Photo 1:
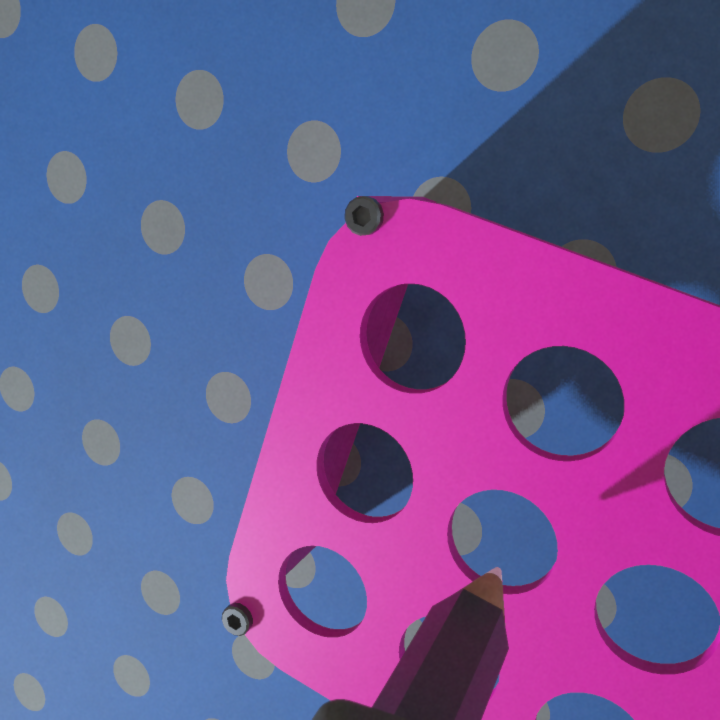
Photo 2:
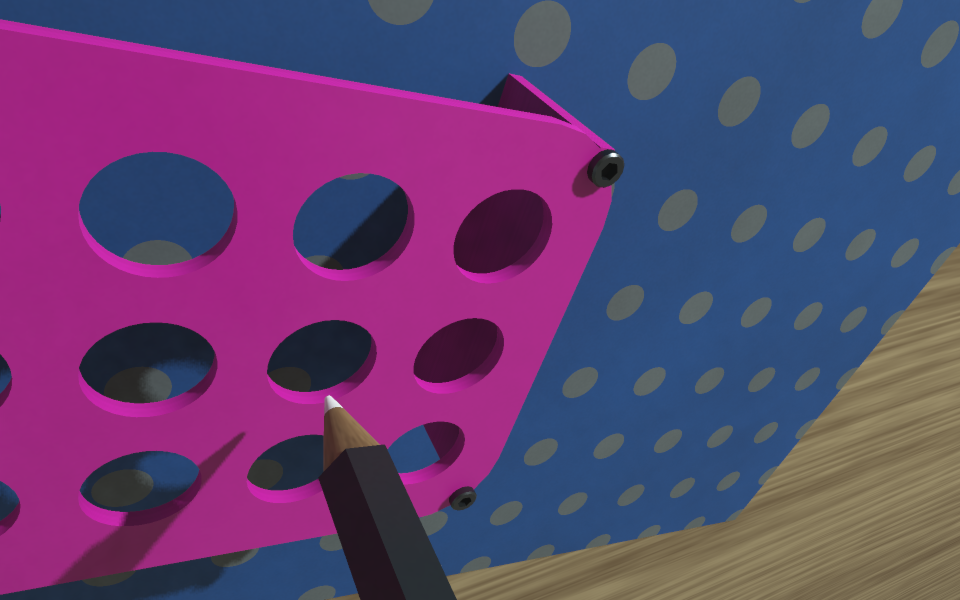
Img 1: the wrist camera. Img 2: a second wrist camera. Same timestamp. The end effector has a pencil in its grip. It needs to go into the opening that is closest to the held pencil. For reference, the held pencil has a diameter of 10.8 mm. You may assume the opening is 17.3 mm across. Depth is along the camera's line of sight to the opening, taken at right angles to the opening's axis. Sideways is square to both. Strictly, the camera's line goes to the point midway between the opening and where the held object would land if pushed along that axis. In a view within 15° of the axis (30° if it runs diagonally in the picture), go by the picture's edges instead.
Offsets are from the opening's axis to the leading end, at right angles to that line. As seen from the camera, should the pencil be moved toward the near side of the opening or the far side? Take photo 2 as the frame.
far
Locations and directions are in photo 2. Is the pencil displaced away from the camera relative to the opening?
No
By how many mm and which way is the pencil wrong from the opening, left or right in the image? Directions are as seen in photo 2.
1.2 mm left
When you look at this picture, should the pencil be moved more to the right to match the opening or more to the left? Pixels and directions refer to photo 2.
right
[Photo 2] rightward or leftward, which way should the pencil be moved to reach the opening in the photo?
rightward
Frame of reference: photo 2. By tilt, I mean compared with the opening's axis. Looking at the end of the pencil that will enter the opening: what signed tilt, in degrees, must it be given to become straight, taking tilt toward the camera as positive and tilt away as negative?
2°
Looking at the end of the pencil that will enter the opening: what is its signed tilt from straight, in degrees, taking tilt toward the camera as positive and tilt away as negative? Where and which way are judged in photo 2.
-2°
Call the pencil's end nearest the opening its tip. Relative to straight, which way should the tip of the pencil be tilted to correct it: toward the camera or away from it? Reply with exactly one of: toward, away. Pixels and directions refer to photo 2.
toward
